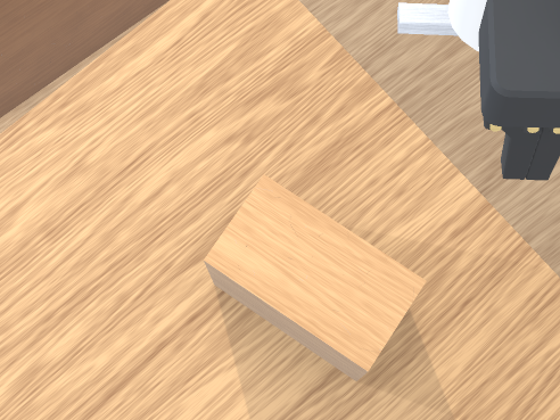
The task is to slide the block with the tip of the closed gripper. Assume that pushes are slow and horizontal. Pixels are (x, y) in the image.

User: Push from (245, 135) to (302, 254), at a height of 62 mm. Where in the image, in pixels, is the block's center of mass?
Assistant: (312, 283)

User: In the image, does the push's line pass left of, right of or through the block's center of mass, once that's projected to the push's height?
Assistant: Through it

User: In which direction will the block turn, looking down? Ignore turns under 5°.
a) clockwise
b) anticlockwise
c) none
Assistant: c
